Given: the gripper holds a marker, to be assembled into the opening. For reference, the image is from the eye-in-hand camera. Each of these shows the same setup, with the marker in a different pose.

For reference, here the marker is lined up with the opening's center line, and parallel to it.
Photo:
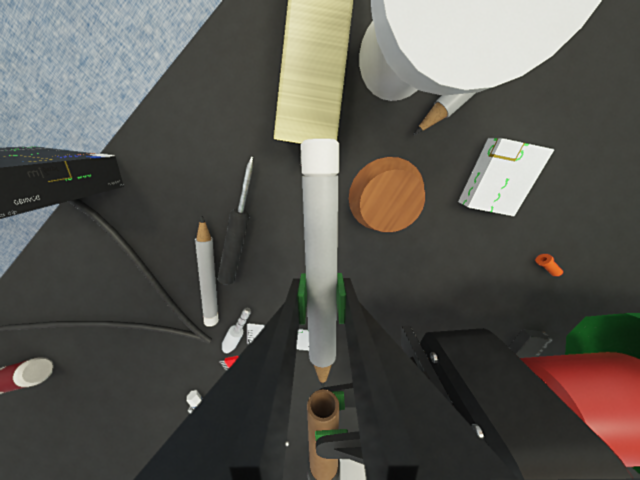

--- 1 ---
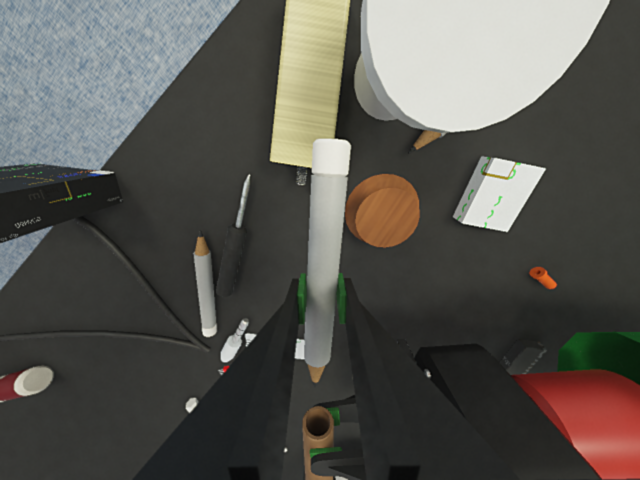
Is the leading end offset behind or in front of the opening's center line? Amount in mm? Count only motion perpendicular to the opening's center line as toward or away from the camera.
behind, 1.3 mm

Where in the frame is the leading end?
(314, 386)

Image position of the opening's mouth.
(317, 422)

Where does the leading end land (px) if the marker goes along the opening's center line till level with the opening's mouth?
(315, 419)

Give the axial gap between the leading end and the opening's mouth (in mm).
22.3 mm

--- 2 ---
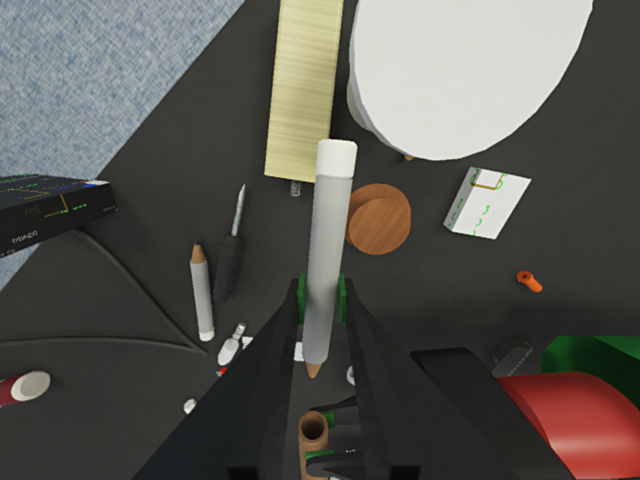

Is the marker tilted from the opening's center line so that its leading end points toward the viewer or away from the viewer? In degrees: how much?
away, 2°

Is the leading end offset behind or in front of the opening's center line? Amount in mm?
behind, 1.5 mm

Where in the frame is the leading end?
(311, 381)

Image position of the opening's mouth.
(312, 426)

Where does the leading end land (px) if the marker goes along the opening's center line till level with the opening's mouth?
(313, 422)

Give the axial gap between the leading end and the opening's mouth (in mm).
29.7 mm

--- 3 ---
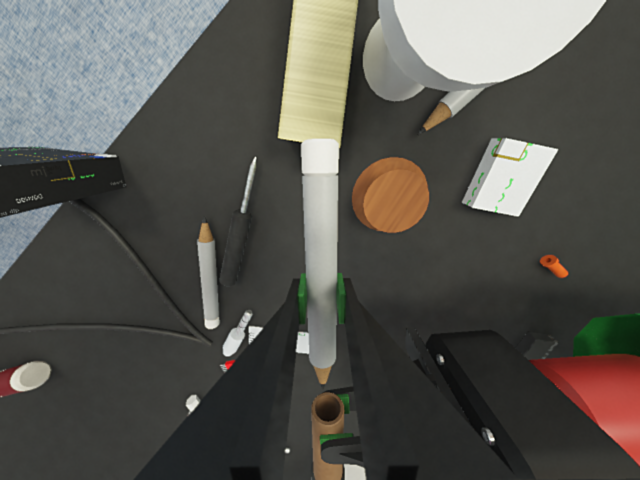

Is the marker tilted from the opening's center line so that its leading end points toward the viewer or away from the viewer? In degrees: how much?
0°

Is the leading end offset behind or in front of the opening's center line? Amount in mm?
behind, 1.1 mm

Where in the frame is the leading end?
(322, 388)

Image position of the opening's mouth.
(327, 407)

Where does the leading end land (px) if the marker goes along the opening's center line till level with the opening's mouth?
(323, 405)

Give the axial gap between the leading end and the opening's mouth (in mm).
10.8 mm

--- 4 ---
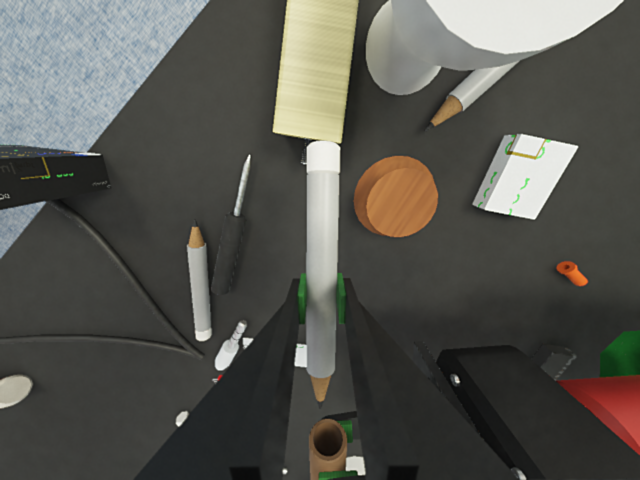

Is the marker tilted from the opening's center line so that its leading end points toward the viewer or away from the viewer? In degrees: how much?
toward, 9°

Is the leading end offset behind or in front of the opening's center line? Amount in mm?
behind, 4.9 mm

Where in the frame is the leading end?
(320, 407)

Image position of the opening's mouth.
(327, 438)

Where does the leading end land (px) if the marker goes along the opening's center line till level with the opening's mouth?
(320, 424)

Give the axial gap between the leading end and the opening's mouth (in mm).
9.7 mm

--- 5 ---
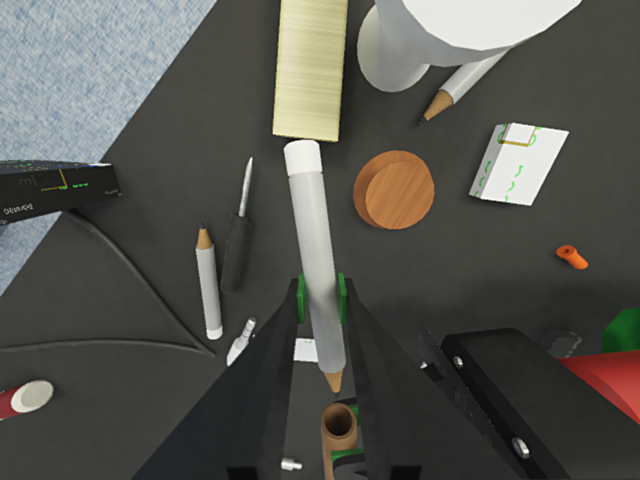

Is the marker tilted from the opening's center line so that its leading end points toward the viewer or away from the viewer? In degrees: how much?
toward, 4°

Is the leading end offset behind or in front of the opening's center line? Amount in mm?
behind, 3.7 mm

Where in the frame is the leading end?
(337, 397)

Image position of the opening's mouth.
(338, 420)

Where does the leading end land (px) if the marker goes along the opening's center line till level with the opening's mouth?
(337, 410)

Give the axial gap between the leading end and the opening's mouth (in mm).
7.8 mm

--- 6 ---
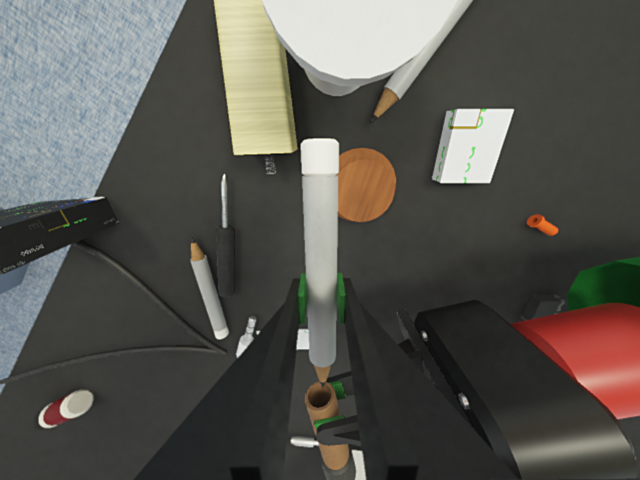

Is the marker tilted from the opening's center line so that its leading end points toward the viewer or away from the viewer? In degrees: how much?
away, 3°

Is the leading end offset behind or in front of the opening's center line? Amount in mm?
in front, 5.6 mm

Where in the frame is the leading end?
(322, 386)

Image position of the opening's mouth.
(319, 395)

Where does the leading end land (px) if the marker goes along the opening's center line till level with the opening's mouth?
(327, 404)

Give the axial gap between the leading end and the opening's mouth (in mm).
11.9 mm

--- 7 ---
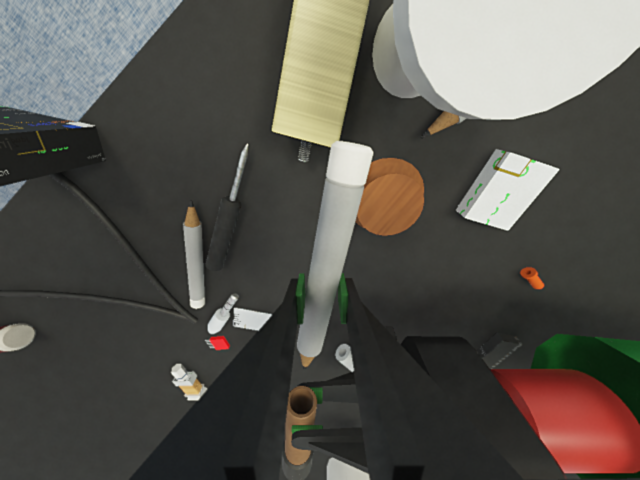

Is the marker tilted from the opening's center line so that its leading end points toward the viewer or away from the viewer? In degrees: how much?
away, 4°

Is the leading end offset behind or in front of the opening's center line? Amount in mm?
behind, 5.8 mm

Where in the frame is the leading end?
(304, 368)

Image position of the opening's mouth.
(301, 401)

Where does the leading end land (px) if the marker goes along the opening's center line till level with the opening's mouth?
(302, 388)

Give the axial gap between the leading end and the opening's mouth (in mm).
15.8 mm
